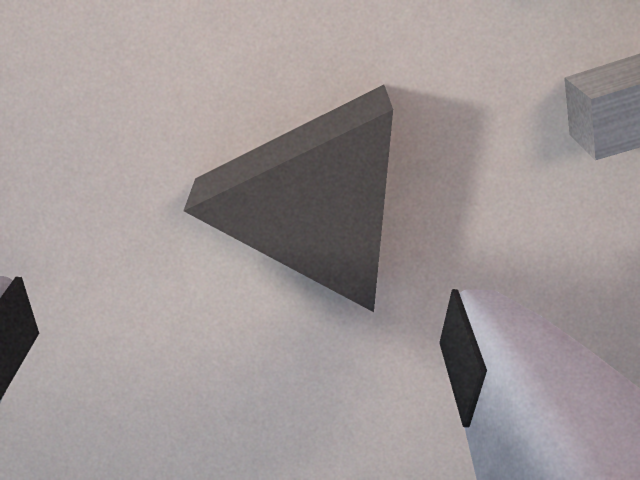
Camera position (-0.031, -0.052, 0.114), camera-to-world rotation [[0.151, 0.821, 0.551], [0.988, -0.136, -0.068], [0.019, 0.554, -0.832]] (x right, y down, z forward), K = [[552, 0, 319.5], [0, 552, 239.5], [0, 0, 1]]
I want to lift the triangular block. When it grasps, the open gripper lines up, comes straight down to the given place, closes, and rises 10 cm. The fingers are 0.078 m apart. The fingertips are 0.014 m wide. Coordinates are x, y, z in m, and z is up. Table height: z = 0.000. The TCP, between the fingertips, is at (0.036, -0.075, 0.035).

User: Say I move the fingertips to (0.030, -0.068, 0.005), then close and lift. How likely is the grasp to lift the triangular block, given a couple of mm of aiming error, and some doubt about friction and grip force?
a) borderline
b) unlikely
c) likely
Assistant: c

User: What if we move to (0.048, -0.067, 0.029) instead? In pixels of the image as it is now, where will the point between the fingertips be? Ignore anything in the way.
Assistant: (297, 333)

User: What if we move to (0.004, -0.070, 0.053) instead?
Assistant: (212, 214)

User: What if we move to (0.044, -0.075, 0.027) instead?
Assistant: (253, 314)

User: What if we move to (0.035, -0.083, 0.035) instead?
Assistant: (201, 313)
